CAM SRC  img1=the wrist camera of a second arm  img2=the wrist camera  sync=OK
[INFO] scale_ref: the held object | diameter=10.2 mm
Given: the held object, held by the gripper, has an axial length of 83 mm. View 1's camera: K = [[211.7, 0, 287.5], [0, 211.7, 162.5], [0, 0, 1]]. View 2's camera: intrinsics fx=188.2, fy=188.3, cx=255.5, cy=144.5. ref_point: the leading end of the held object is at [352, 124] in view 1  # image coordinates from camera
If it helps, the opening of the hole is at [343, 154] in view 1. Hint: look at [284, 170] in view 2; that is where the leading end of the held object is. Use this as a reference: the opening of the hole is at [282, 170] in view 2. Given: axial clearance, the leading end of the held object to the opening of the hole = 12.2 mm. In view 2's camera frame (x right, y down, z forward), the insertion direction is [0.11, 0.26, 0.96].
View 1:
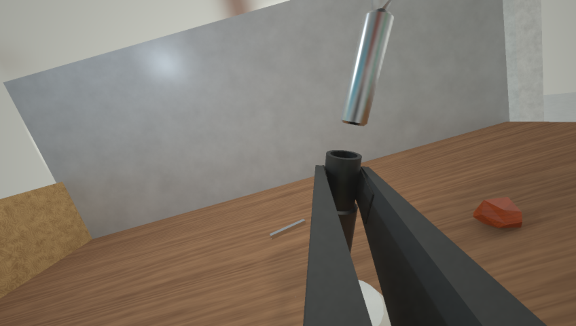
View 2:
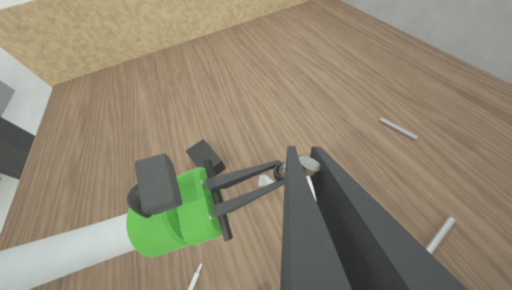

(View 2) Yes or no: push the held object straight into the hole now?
No. Swing the held object's back end 5° left and 5° toward the top of the picture, pivoting on its leading end. Move the held object 1.3 mm left and 1.9 mm toward the top of the picture. Then push it straight in.
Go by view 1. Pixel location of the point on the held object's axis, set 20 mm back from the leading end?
[365, 69]
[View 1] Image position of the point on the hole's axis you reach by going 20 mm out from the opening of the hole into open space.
[350, 103]
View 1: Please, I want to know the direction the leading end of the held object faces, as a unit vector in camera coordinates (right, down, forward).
[-0.15, 0.95, 0.27]
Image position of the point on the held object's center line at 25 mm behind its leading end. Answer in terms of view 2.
[288, 169]
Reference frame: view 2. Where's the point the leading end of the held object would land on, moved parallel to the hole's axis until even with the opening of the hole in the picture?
[283, 172]
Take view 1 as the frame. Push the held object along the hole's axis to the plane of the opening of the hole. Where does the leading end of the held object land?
[348, 154]
